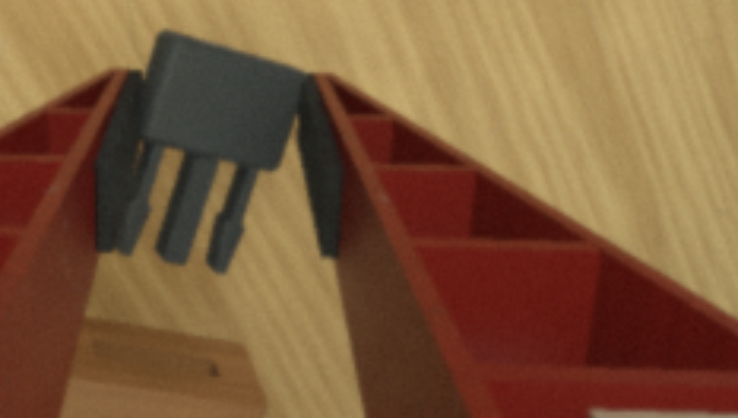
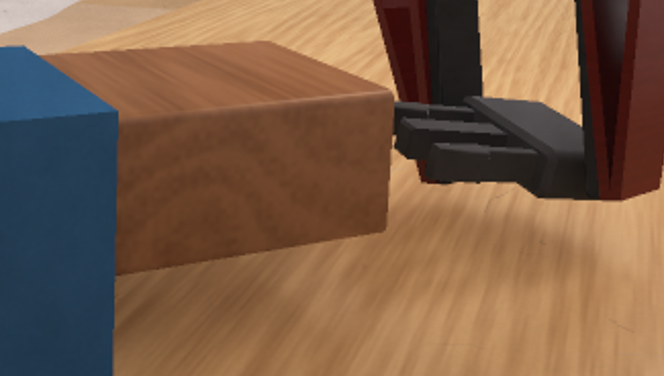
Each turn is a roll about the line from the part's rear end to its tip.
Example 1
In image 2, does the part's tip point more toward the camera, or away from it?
toward
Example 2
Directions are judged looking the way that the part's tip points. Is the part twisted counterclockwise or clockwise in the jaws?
counterclockwise
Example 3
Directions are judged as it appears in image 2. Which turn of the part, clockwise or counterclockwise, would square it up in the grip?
counterclockwise
